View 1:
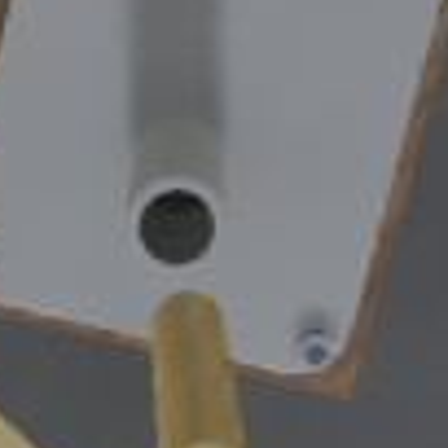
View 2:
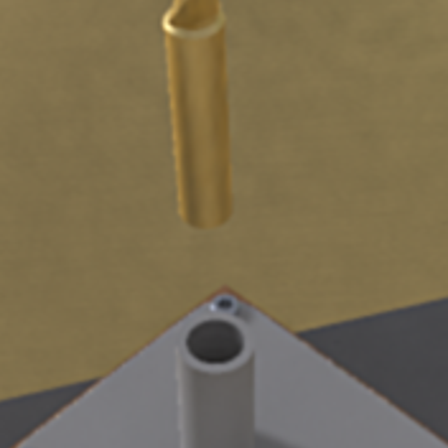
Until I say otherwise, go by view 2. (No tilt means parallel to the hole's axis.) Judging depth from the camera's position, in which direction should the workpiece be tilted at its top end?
Away from the camera's position
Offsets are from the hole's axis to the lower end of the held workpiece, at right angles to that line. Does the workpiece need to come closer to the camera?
No.
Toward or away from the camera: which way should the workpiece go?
Away from the camera
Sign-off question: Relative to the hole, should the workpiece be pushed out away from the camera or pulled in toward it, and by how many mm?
Out away from the camera, 1.0 mm
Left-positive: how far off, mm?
1.1 mm
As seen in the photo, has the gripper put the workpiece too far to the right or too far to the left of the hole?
It has put it too far to the left.
